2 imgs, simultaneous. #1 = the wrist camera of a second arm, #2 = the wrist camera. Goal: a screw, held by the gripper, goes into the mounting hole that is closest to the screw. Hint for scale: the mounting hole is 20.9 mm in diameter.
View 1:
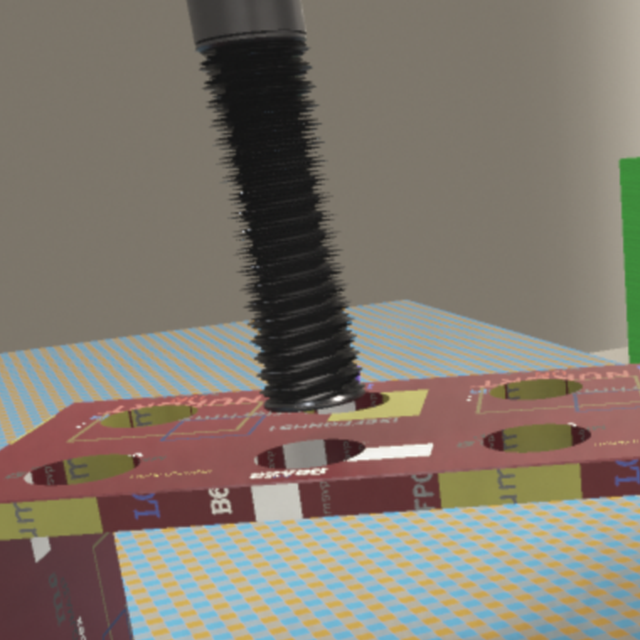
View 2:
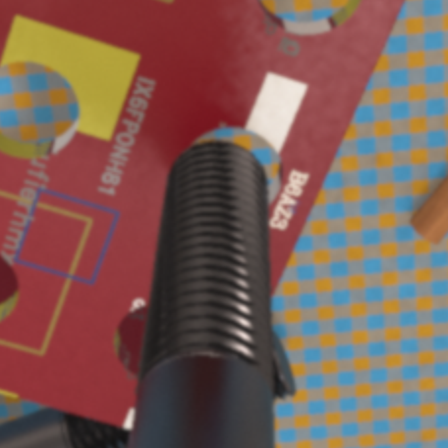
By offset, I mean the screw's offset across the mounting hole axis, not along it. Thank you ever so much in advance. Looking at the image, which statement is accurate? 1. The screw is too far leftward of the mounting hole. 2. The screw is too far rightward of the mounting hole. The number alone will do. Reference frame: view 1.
2
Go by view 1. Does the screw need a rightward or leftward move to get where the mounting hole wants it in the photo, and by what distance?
Leftward, 2.2 mm
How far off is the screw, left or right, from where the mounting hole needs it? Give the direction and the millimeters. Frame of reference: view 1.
2.2 mm right
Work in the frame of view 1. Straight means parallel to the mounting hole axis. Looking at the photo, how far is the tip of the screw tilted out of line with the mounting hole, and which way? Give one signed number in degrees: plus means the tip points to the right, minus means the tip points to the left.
2°
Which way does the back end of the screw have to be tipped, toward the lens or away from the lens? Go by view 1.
Toward the lens
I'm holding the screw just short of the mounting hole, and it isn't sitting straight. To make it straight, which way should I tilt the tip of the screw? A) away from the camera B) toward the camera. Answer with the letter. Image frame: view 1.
A
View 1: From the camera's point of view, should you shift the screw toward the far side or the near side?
The near side
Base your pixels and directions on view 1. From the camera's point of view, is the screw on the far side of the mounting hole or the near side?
The far side
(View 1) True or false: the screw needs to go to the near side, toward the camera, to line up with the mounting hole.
True
